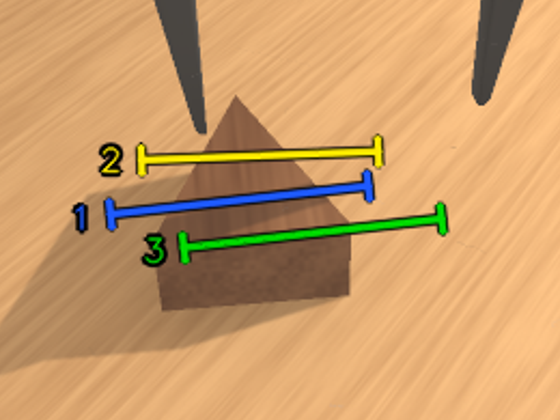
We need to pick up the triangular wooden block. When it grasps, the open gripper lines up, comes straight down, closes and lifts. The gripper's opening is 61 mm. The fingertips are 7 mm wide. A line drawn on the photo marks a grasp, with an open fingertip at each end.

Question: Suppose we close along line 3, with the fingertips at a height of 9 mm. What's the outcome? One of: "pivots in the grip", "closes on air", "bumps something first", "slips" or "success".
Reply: bumps something first
